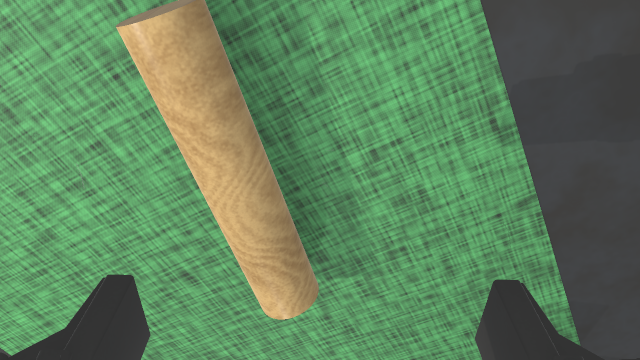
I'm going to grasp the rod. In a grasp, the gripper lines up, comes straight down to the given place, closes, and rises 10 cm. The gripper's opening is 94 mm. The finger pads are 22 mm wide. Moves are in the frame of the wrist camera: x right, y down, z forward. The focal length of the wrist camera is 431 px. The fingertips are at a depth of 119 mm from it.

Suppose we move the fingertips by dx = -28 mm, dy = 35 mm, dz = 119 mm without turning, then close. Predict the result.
A finger catches its edge, and pushes it aside.

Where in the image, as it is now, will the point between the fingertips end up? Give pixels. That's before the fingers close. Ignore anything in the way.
(265, 306)

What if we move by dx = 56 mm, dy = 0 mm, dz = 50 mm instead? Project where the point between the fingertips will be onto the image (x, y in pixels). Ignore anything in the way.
(456, 270)
